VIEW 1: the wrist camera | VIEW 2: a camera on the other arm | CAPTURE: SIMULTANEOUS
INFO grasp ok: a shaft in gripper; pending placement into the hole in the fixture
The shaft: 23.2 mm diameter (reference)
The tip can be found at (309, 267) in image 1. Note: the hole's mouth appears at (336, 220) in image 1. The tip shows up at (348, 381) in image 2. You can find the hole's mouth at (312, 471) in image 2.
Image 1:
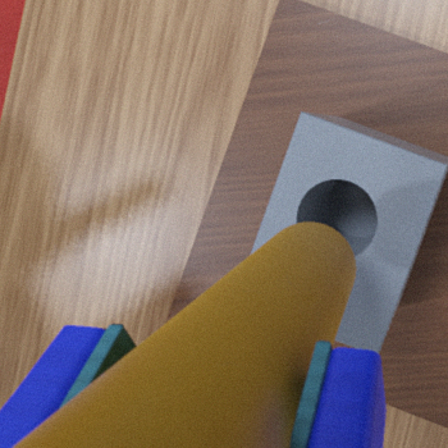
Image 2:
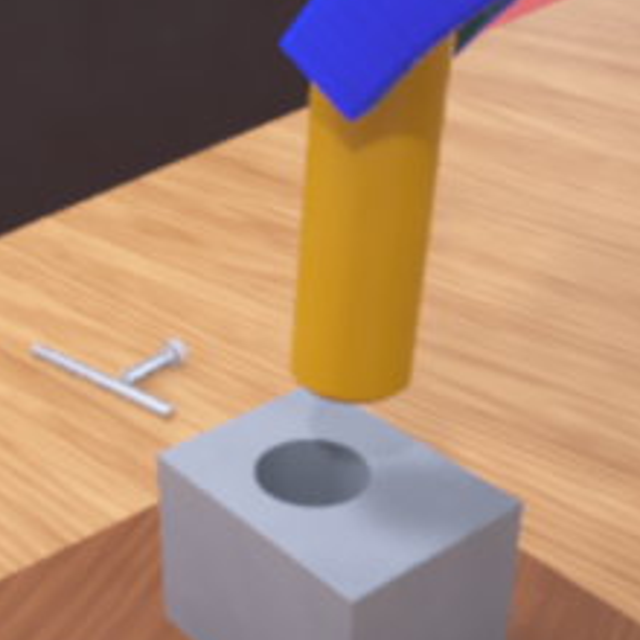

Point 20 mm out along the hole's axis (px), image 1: (318, 232)
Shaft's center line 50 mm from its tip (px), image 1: (254, 346)
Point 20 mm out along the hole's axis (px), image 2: (313, 390)
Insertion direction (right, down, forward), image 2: [0.07, 0.85, 0.52]
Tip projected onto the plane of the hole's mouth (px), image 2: (344, 485)
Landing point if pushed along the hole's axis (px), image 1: (334, 246)
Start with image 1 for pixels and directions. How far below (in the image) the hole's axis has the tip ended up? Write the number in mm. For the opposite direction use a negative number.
7.8
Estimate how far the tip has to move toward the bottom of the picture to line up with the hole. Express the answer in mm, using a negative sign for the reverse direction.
-7.8
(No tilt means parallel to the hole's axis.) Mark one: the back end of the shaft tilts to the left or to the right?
right
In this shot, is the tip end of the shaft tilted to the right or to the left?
It's tilted to the left.
